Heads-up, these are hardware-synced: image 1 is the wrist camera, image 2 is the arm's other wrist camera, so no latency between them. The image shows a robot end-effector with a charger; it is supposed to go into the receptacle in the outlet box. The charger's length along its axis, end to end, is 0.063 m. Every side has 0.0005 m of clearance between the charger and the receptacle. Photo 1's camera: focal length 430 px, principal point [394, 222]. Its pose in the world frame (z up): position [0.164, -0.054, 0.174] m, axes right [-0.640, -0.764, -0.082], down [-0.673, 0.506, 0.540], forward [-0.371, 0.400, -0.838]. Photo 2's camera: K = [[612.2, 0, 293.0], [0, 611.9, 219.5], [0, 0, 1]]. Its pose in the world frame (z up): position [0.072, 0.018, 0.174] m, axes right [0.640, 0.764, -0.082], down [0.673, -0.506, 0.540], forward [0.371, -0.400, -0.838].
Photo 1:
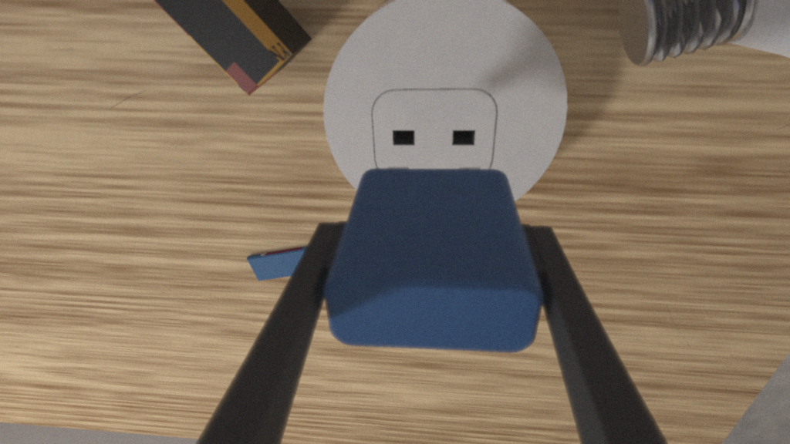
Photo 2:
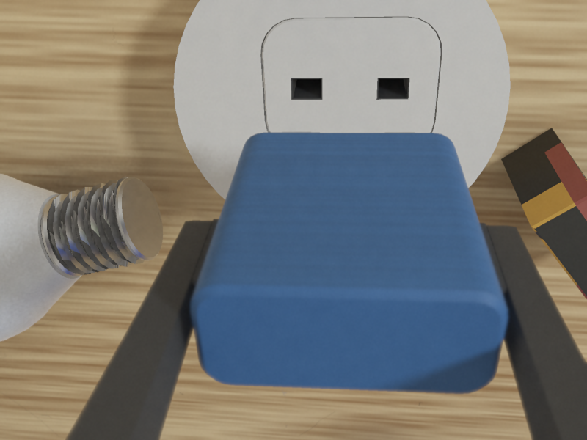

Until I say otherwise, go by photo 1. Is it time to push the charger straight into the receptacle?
Yes. It's lined up and straight, so slide it straight in.
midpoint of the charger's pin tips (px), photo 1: [433, 172]
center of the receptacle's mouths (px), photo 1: [433, 137]
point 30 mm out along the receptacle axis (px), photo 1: [432, 174]
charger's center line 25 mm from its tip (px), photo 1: [432, 214]
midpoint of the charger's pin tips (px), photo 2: [347, 139]
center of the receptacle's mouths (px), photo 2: [349, 88]
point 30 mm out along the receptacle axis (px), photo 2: [348, 139]
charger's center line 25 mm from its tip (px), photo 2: [346, 198]
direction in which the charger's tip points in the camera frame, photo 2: [0.08, -0.54, 0.84]
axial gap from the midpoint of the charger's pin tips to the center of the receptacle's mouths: 29 mm
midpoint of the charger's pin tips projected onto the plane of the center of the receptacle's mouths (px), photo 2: [348, 90]
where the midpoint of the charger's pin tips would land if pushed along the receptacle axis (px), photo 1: [434, 136]
